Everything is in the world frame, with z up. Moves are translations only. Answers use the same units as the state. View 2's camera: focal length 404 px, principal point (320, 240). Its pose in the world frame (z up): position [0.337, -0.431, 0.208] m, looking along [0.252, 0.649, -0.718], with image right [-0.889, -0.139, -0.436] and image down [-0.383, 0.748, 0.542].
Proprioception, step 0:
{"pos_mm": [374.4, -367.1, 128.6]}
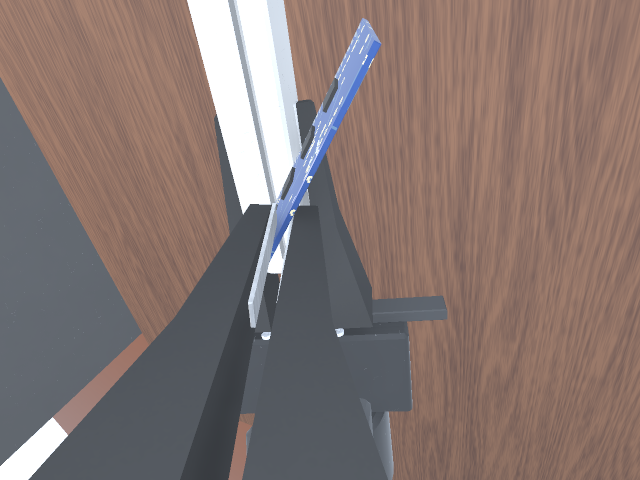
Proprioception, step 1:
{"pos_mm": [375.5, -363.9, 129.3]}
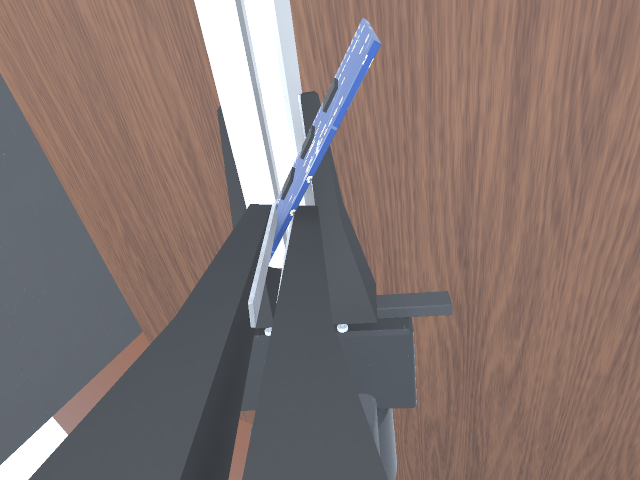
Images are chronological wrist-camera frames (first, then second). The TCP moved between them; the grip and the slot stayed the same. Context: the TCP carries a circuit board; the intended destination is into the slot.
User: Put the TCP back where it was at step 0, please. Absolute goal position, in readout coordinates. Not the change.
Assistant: [374.4, -367.1, 128.6]

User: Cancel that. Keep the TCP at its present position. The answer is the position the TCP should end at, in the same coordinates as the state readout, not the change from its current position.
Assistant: [375.5, -363.9, 129.3]
